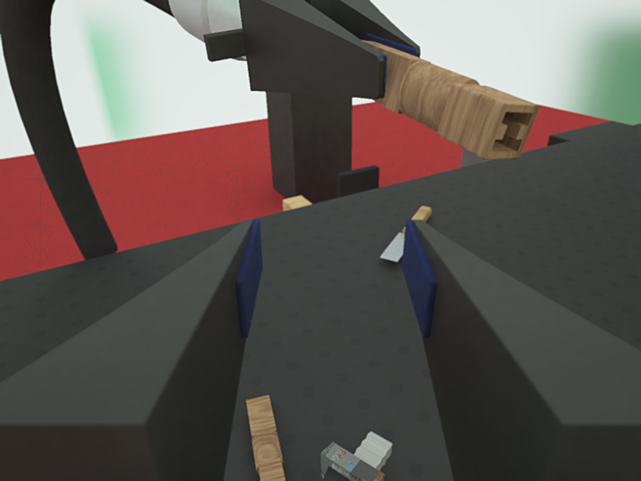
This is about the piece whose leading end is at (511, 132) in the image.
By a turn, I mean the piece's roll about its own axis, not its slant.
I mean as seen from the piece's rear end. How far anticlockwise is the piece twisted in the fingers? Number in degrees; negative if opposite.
14
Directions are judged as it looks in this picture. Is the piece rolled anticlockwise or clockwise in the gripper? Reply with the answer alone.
clockwise
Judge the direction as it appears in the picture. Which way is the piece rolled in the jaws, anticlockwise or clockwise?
clockwise
